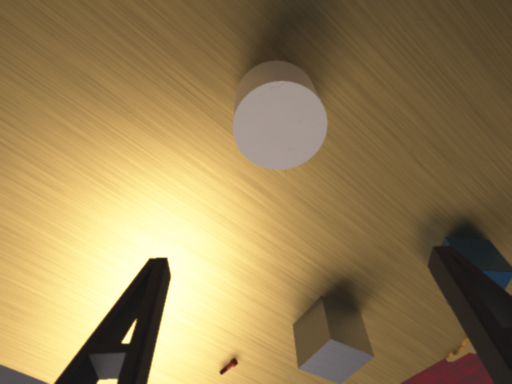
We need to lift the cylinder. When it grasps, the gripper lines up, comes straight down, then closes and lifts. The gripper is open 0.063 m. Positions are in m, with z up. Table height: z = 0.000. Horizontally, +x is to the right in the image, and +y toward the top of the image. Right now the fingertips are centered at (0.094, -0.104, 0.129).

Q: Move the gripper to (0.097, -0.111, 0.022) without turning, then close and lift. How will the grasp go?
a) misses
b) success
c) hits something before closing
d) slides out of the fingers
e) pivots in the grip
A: b
